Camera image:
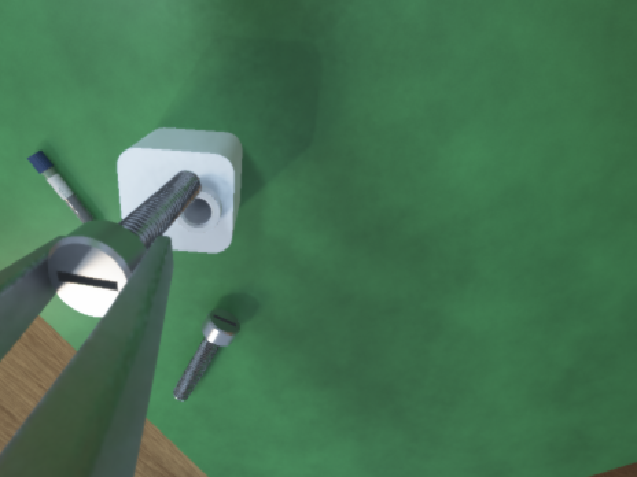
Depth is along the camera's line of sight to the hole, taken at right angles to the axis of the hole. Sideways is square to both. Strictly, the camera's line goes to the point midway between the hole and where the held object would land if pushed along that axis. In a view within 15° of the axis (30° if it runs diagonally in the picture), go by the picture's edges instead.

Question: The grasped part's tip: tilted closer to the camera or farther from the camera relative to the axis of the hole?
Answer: Closer
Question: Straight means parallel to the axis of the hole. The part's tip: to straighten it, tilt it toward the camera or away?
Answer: Away, by 5°.
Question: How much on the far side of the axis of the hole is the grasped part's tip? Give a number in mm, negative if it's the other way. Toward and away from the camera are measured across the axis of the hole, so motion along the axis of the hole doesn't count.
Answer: -18
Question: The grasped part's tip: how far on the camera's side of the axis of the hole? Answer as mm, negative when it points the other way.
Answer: 18
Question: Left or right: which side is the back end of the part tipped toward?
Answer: Left
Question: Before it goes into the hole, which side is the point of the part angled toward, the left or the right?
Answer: It's angled toward the right.
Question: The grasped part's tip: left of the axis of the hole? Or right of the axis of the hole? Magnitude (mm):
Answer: Left, 11 mm
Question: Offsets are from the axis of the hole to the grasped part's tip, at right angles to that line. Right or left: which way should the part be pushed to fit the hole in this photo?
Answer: It should be pushed to the right.
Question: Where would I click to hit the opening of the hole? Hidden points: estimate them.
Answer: (197, 212)
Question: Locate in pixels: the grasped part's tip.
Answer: (188, 184)
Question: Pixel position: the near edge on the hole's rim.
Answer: (203, 200)
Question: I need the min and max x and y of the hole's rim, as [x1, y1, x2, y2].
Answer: [182, 198, 211, 225]
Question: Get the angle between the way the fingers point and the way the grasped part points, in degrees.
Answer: 11°
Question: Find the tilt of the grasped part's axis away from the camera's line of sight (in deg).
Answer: 27°
